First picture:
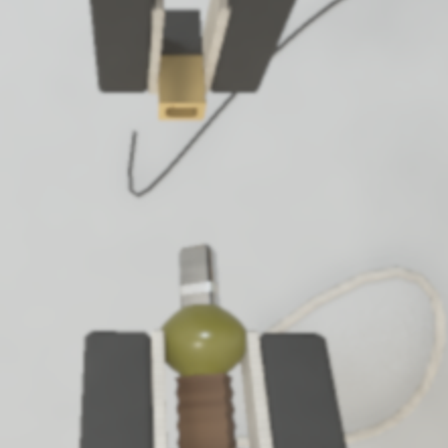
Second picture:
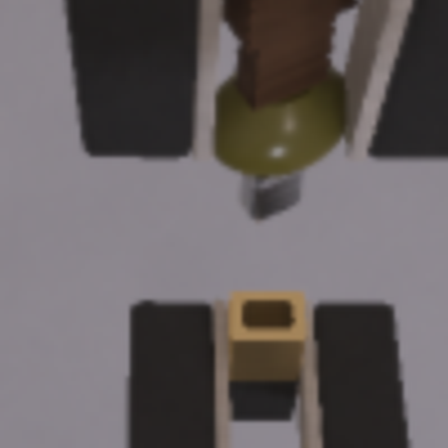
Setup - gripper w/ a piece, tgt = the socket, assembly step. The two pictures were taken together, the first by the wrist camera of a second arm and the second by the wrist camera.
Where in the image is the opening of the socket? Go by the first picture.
(181, 112)

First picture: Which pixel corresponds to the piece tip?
(197, 248)

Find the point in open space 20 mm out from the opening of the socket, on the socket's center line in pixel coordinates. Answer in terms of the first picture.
(185, 205)

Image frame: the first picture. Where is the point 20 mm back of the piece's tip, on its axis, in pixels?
(203, 368)

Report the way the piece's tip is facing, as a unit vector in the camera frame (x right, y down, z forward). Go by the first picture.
[0.01, -0.86, 0.51]

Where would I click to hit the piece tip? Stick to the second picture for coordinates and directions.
(269, 202)

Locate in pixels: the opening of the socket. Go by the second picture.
(267, 315)

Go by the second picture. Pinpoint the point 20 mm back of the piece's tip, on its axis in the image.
(281, 89)

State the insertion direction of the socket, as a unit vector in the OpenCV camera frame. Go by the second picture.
[-0.01, 0.56, 0.83]

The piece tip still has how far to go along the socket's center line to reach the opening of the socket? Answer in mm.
29 mm

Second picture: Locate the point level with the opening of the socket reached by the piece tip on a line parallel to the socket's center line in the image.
(256, 329)

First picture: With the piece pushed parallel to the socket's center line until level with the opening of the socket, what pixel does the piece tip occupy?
(190, 106)

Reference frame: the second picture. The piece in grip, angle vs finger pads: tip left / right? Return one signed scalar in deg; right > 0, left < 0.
0

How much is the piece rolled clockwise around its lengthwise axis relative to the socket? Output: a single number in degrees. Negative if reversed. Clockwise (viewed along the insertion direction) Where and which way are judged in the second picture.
-28

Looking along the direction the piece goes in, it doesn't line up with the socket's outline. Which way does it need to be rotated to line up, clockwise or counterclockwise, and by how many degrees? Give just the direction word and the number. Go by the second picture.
clockwise 28

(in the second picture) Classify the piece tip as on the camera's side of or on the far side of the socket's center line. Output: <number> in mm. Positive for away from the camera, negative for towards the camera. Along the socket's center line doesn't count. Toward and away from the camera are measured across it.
-2

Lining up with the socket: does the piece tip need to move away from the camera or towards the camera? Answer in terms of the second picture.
away

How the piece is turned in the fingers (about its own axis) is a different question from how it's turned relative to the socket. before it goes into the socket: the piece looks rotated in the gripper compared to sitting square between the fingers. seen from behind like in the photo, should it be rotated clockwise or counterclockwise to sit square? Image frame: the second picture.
clockwise

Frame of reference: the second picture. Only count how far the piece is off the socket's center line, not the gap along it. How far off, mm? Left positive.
1 mm

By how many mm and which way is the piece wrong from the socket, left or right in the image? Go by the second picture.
1 mm left

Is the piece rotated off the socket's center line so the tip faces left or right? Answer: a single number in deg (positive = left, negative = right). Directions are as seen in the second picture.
0

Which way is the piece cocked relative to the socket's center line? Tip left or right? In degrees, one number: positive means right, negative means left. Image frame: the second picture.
0

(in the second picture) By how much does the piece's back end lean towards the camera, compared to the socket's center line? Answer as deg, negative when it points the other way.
0

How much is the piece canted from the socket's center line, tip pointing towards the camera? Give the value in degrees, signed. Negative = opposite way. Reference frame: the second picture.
0
